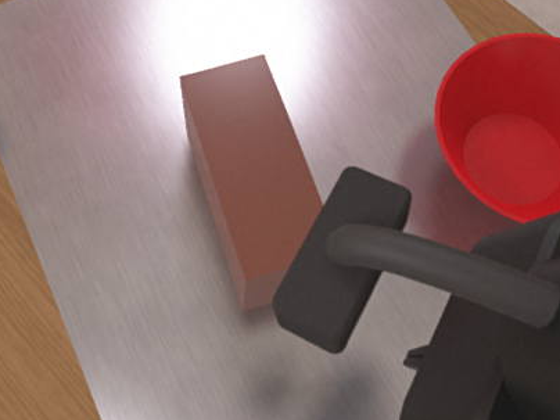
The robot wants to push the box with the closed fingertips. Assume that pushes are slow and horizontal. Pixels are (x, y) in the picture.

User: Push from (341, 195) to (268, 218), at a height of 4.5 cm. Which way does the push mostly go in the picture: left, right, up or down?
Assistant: left

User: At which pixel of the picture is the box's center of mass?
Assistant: (253, 185)

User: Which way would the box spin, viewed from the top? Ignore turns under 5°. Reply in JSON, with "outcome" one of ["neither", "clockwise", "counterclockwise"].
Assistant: {"outcome": "clockwise"}
